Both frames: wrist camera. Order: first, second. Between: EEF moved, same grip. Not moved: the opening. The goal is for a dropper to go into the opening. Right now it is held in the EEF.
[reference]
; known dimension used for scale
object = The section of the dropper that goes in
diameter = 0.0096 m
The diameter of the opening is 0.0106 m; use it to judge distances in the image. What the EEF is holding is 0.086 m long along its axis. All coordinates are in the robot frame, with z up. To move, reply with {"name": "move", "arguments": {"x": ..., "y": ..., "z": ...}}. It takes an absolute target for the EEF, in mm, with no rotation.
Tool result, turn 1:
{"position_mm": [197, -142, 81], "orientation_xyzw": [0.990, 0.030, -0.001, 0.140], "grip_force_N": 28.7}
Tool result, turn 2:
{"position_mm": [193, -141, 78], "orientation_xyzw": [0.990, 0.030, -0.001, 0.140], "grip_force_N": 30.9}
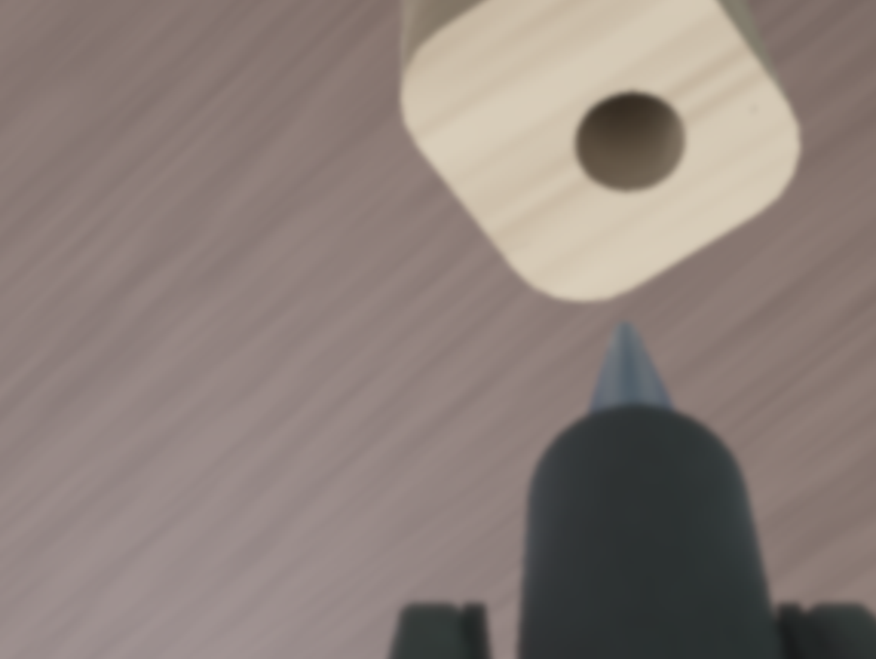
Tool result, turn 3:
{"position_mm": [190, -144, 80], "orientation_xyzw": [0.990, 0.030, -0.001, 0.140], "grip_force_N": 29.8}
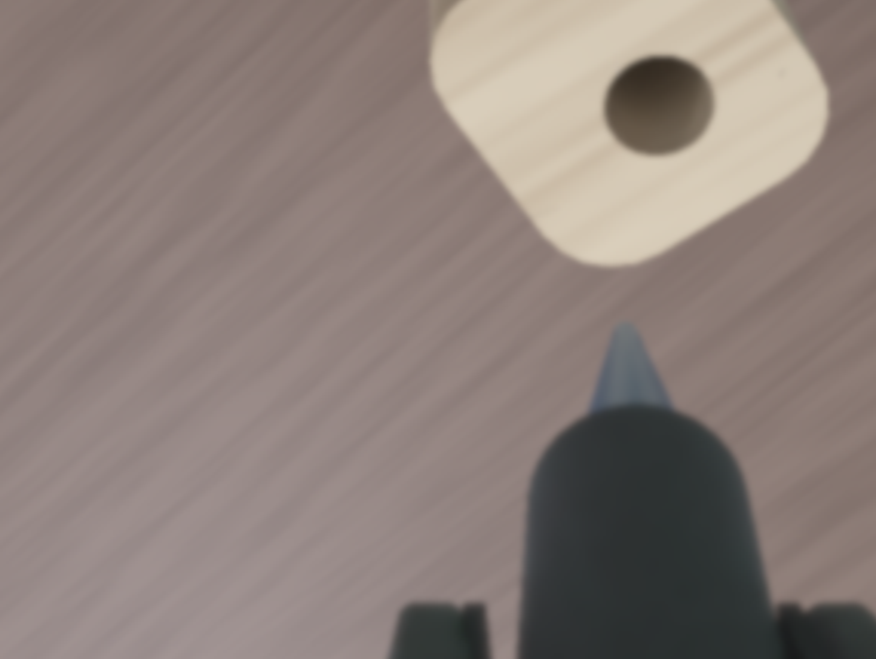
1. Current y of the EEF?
-144 mm

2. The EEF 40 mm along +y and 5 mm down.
{"name": "move", "arguments": {"x": 190, "y": -104, "z": 75}}

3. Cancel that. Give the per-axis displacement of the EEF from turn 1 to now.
[-7, -2, -1]
